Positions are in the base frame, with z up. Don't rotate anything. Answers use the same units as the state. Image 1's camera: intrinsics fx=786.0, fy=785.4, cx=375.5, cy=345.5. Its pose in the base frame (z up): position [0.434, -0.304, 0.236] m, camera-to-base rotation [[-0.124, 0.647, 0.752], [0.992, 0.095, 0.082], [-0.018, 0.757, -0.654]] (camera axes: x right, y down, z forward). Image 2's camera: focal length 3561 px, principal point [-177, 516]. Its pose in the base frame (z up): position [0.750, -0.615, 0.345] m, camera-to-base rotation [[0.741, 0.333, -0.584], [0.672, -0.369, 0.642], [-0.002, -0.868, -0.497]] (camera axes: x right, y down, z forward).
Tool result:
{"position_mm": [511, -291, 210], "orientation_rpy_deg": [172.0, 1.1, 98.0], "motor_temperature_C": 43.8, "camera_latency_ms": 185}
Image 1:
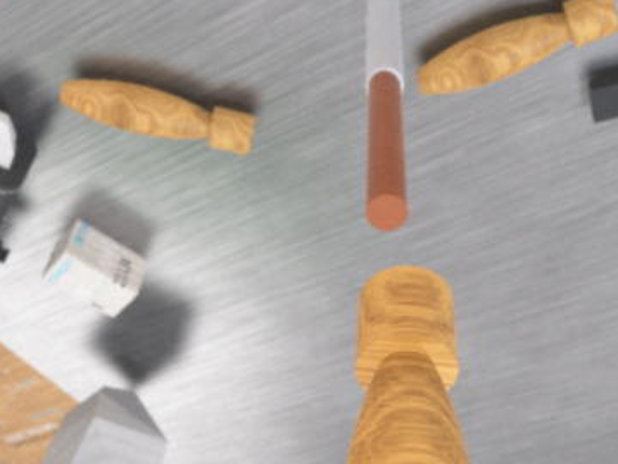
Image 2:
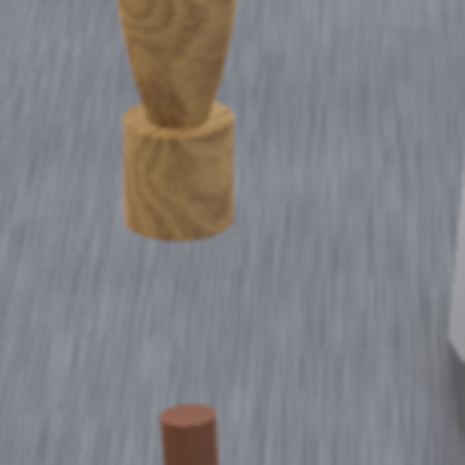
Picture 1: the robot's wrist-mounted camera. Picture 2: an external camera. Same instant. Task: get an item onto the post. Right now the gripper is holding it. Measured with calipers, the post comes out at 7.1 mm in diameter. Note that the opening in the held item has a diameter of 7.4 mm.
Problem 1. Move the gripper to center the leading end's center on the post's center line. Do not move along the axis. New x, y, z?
[512, -293, 210]
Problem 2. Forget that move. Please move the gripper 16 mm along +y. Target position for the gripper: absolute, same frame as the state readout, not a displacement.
[511, -275, 210]
